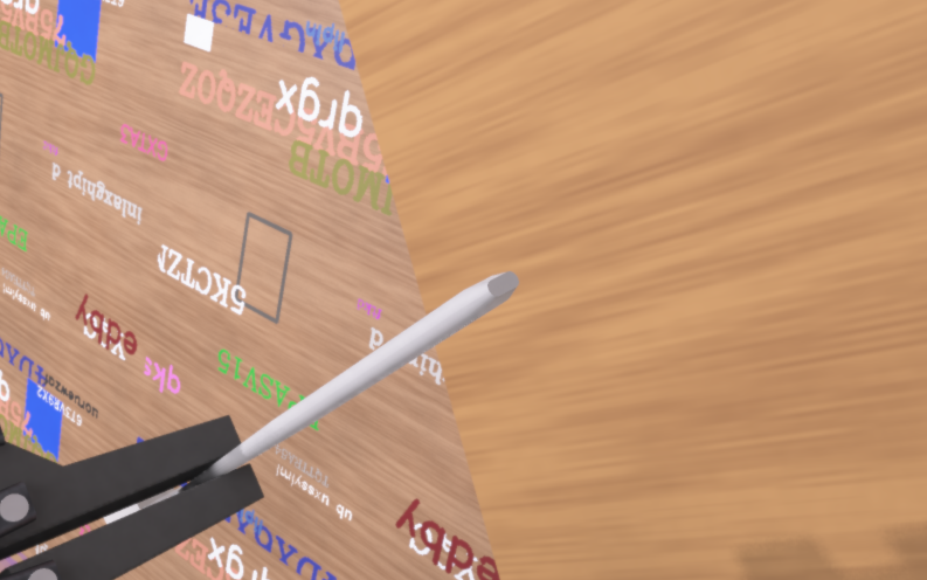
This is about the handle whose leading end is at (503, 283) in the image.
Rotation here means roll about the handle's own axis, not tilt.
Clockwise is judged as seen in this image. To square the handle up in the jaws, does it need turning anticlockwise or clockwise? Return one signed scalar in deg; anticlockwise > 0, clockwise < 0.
-6
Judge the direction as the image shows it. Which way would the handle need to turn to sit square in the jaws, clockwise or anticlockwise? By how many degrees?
Clockwise, 6°
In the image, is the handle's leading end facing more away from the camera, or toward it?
Toward
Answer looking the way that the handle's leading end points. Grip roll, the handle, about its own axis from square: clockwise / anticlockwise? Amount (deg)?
Clockwise, 6°
